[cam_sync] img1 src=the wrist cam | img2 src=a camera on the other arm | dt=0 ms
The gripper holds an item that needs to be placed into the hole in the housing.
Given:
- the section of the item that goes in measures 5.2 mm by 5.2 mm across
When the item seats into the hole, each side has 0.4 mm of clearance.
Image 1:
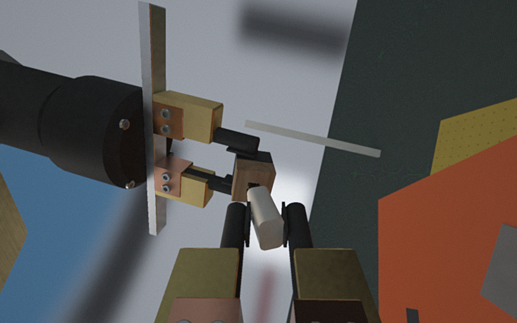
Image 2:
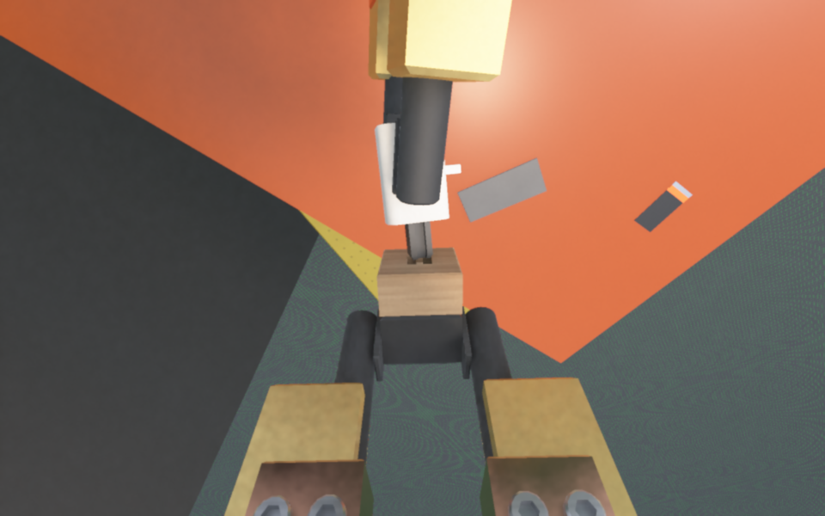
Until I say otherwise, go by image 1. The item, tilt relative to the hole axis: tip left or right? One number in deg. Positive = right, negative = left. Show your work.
Tip at (253, 189)
30 mm back along its center line: (271, 234)
If it were straight, that would be at (259, 237)
The difference has a component of 12.1 px right
At about 2.73 px/mm, that's 12.1 / 2.73 = 4.4 mm
Its tail end leans asin(4.4 / 30) = 8° that way, so its tip points left
Final answer: -8
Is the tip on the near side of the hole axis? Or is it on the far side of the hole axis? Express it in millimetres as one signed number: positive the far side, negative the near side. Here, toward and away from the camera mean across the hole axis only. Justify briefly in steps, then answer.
Image 1: tip at (253, 189), hole at (253, 188)
Image 2: tip at (420, 257), hole at (419, 259)
Let g be the gap along the axis, d the offset away from image 1's camera, and s the offset to the right in image 1
s ≈ 0.1 mm
In image 1 it looks 0.6 mm out along the axis: 0.59 g + 0.81 d = 0.6
In image 2 it looks 0.6 mm out along the axis: 0.94 g + 0.09 d + 0.32 s = 0.6
Solving: g = 0.6 mm, d = 0.3 mm
Final answer: 0.3
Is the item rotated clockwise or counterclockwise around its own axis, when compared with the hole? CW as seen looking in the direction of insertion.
Counterclockwise
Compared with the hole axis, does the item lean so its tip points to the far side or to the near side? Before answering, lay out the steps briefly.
Tip at (253, 189)
30 mm back along its center line: (271, 234)
If it were straight, that would be at (259, 237)
The difference has a component of 1.5 px to the near side
At about 1.94 px/mm, that's 1.5 / 1.94 = 0.8 mm
Its tail end leans asin(0.8 / 30) = 2° that way, so its tip points to the far side
Final answer: Far side
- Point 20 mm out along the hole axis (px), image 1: (256, 217)
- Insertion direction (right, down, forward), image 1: [-0.09, -0.48, 0.87]
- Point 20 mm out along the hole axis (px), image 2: (416, 176)
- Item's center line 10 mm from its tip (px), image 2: (416, 216)
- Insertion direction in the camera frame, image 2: [0.04, 0.94, 0.33]
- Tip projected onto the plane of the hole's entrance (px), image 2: (420, 259)
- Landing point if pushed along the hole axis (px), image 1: (253, 188)
